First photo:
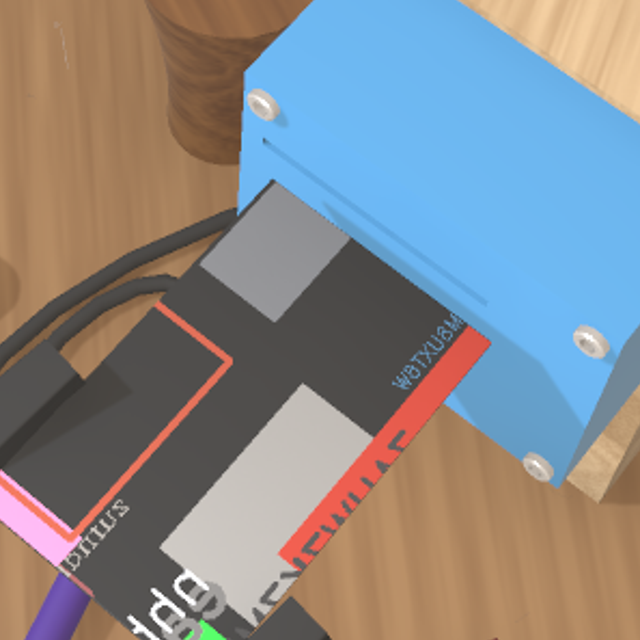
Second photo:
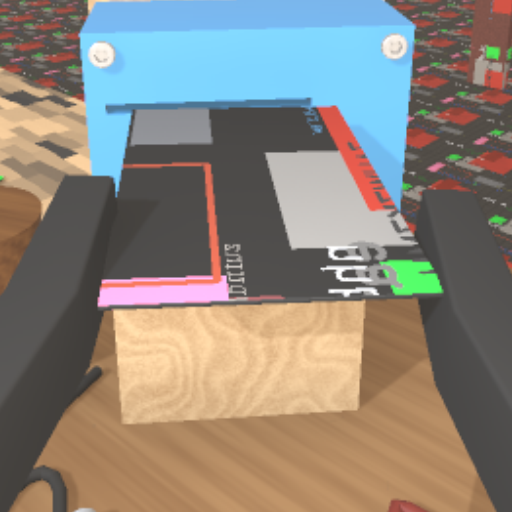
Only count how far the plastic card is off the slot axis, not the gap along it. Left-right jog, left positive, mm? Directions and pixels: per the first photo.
6 mm
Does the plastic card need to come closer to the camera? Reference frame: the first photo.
No.
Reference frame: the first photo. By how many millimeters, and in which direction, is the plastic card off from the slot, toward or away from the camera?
3 mm toward the camera
